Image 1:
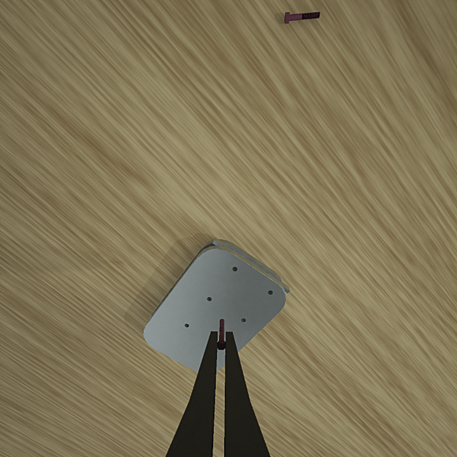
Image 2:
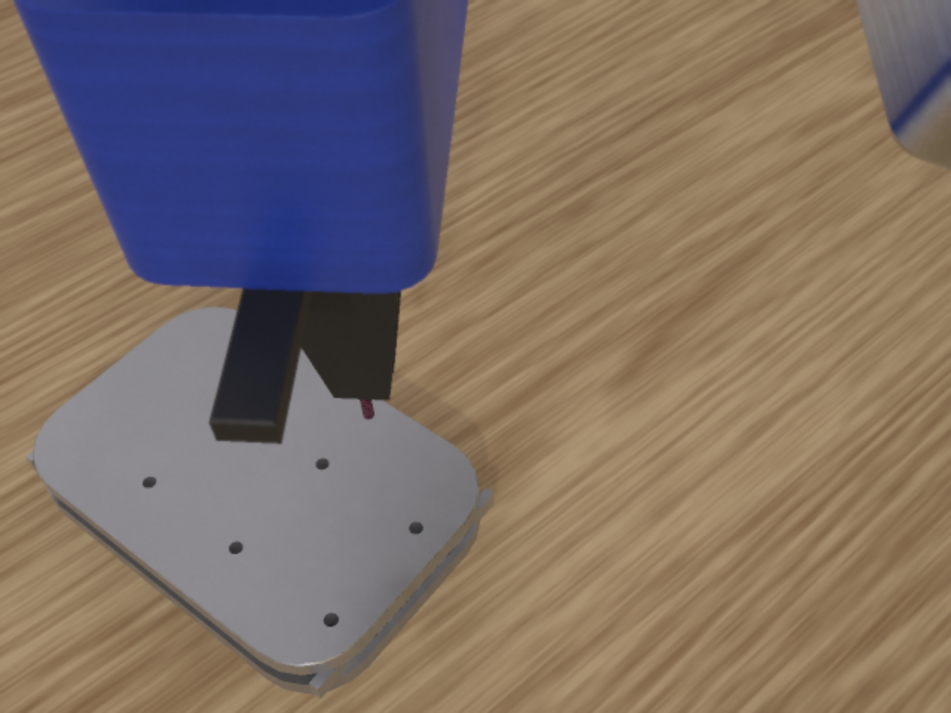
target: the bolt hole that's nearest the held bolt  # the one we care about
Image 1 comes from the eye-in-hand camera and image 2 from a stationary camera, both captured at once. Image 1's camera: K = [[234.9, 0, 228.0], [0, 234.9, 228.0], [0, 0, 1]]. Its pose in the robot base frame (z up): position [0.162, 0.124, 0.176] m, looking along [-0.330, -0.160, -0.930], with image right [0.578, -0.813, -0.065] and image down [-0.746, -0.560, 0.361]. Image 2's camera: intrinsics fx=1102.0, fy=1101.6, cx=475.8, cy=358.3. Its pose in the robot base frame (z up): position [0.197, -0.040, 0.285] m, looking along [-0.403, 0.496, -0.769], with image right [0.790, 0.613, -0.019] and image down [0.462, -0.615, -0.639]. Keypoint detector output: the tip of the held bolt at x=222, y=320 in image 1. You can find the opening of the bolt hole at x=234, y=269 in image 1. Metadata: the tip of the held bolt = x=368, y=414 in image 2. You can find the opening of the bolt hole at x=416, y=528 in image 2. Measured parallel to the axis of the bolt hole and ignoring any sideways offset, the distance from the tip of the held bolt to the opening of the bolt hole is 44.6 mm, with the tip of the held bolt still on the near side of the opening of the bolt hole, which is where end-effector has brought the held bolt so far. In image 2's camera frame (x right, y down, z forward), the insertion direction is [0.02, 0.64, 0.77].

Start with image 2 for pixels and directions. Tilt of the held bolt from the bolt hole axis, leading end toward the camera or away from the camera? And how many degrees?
Away, 4°

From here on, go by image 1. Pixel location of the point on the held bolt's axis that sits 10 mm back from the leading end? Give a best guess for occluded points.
x=221, y=333

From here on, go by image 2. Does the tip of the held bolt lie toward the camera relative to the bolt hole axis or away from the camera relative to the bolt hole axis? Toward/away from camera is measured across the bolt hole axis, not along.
Away

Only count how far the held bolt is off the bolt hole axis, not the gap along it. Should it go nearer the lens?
Yes

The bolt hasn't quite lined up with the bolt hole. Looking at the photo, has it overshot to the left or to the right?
It has overshot to the left.

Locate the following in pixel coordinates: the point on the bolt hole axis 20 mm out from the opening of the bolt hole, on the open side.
x=411, y=489

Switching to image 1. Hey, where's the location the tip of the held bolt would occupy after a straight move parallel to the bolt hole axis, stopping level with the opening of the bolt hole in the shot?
x=227, y=279

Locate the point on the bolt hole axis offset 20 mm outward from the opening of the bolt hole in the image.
x=233, y=284

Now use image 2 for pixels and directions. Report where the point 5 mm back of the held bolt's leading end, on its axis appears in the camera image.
x=366, y=404

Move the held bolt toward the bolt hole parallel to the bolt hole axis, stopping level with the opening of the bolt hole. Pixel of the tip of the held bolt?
x=383, y=509
